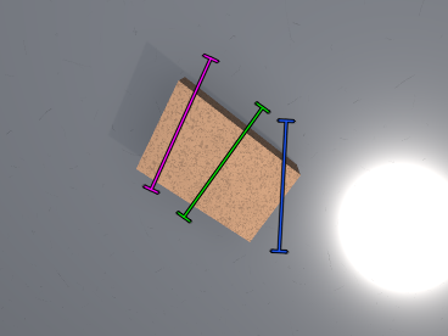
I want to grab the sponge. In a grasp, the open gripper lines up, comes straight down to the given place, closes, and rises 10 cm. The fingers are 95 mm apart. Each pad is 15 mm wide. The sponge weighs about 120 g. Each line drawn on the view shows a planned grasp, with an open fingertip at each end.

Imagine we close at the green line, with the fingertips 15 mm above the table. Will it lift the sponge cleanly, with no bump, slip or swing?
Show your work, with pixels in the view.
Open fingertips: (183, 216) and (262, 107)
Way in: clear.
The fingers overlap it by 11 mm from their tips.
Width at the pads: 62 mm
Once gripped, the pads press on it head-on.
Weight: about 120 g
Center of mass: (220, 166), 0 mm horizontally from the middle of where it's gripped
The pads can hold that.
Answer: Yes
